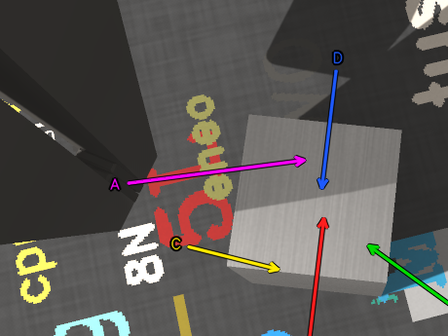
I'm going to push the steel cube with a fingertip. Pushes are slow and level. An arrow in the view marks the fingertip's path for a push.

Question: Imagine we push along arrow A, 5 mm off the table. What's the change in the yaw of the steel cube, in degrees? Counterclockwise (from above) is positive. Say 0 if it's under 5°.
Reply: -24
